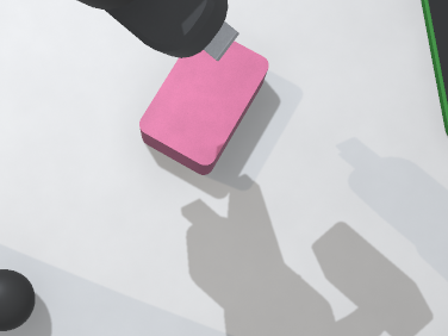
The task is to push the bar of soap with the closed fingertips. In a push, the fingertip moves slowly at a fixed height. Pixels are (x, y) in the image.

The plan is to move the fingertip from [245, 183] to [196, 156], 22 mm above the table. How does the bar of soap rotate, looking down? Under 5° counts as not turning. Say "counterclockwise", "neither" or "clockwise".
clockwise
